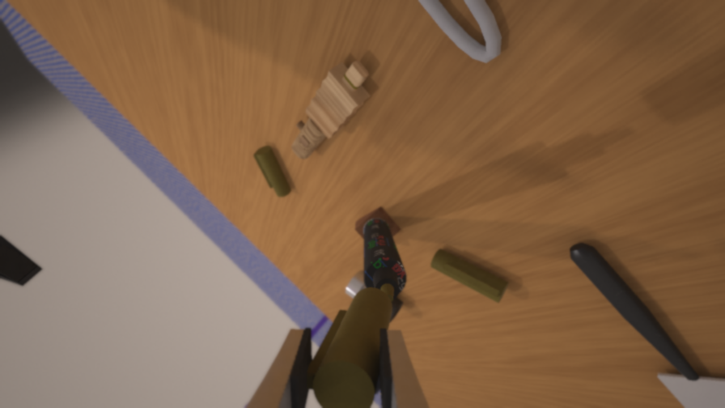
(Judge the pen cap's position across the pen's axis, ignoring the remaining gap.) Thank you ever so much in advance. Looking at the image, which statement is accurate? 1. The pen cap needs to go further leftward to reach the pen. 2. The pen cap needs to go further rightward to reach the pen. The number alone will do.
2
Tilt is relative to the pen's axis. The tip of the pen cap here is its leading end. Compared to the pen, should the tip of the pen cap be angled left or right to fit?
Left.
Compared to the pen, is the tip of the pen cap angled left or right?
Right.
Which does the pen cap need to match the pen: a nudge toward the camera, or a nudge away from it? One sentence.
It needs a nudge away from the camera.
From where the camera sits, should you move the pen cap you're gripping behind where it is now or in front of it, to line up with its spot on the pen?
Behind
